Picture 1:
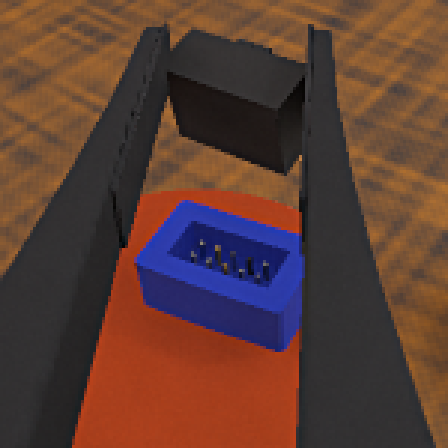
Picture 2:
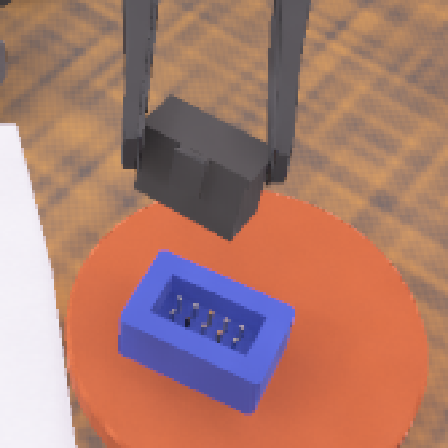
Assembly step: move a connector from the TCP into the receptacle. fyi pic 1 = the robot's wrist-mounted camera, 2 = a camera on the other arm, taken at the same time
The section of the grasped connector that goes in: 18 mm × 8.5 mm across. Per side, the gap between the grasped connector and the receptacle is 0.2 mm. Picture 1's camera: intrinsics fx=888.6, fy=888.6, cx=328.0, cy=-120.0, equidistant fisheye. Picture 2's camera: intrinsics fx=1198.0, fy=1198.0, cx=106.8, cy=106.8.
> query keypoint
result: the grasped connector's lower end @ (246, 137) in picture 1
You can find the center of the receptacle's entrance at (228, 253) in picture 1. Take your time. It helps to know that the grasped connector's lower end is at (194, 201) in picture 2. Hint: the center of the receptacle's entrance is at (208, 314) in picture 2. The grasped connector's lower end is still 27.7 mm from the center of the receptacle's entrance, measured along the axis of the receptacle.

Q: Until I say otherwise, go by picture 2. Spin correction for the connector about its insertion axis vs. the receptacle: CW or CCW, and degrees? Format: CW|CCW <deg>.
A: CCW 7
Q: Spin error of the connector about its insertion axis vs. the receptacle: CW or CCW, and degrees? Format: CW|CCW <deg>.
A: CW 7
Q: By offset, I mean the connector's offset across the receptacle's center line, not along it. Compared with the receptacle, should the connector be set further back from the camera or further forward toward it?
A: Further forward
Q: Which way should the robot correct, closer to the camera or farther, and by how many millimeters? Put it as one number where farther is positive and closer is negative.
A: -2.2 mm
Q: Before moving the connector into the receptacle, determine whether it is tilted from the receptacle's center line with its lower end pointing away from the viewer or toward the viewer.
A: toward
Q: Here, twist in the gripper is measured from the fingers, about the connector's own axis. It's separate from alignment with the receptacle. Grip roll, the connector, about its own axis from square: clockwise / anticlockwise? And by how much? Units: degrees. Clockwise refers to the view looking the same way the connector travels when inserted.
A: 28 degrees clockwise
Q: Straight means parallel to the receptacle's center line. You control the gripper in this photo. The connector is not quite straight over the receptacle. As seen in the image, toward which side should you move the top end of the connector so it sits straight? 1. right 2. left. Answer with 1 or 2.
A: 2
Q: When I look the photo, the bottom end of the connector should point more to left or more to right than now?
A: right
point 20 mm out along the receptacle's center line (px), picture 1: (218, 164)
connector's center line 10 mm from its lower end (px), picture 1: (236, 88)
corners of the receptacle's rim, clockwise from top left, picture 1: (192, 220), (290, 251), (267, 288), (166, 253)
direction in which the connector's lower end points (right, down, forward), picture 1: [0.08, 0.86, 0.51]
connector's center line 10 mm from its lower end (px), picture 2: (205, 155)
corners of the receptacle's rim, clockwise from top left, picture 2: (171, 274), (266, 316), (246, 356), (149, 311)
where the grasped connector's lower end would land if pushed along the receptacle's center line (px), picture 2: (180, 298)
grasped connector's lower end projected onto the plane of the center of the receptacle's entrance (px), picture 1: (257, 265)
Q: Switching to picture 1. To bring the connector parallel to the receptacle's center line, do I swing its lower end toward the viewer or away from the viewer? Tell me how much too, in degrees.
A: 7 degrees toward
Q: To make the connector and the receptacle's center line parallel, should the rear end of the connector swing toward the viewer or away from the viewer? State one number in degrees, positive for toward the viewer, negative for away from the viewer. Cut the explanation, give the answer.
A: -7
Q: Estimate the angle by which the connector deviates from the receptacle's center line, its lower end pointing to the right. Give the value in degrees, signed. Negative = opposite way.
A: 5
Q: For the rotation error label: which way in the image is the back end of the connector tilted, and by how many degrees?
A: Left, 5°
